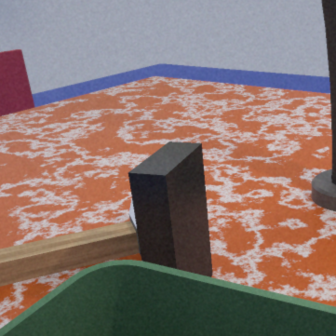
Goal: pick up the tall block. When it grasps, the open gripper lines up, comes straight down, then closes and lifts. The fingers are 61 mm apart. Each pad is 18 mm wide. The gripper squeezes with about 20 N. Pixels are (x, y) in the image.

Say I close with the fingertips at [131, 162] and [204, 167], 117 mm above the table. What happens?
It's held firmly, and lifts cleanly.
